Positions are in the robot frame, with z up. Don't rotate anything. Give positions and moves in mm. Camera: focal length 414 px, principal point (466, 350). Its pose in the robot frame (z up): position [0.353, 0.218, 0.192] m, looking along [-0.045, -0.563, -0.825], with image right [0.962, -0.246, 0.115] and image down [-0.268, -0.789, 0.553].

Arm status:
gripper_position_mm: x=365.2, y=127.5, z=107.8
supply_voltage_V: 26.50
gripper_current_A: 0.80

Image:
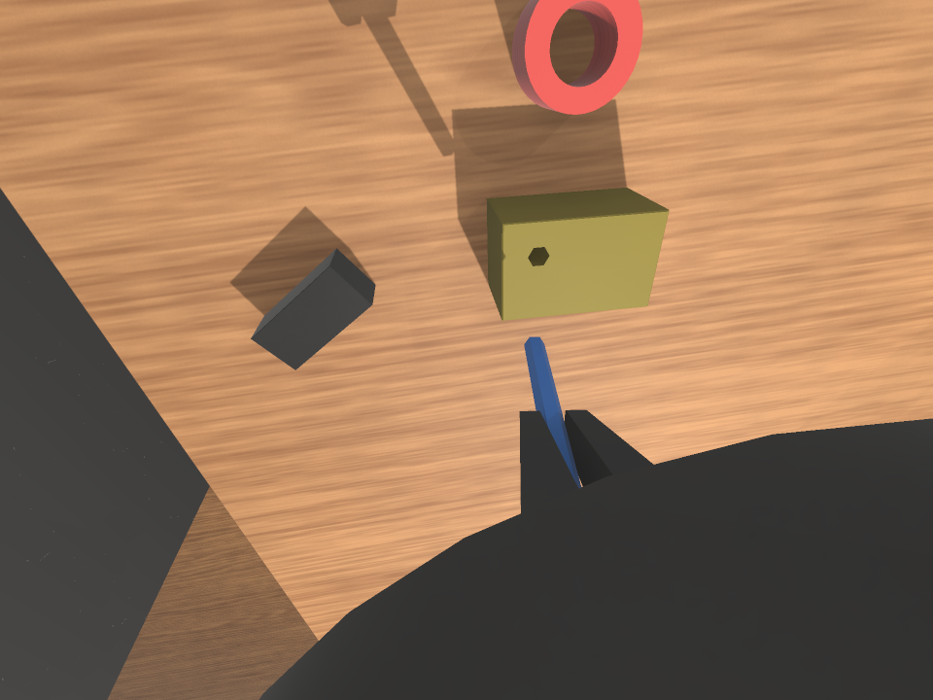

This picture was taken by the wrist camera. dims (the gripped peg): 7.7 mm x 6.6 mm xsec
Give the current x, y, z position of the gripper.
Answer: x=365.2, y=127.5, z=107.8
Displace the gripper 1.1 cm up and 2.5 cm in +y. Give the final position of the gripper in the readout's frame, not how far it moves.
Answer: x=365.2, y=152.5, z=118.8
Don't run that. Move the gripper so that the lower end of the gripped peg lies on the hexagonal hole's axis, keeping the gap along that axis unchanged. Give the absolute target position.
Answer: x=377.3, y=149.1, z=107.8
